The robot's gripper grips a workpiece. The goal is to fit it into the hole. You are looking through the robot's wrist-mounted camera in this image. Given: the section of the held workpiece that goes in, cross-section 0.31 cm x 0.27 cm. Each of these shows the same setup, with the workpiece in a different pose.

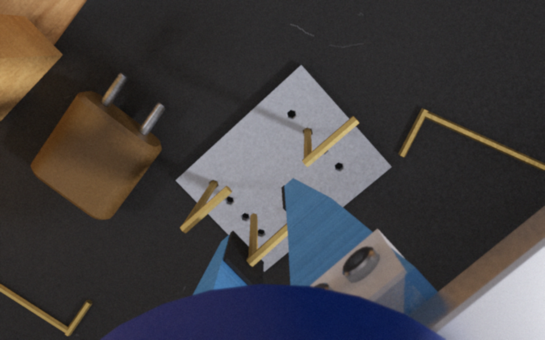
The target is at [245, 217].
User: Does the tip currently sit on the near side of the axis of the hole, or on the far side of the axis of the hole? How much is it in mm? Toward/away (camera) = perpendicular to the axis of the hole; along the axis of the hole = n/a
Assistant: 5.0 mm to the near side
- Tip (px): [253, 216]
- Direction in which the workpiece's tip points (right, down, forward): [-0.03, -0.15, 0.99]

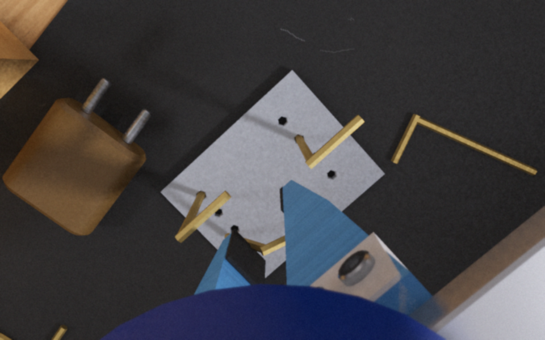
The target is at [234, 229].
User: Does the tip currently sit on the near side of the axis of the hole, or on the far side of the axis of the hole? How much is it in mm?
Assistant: 2.9 mm to the far side
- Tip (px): [227, 236]
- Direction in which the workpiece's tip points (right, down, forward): [-0.29, 0.05, 0.95]
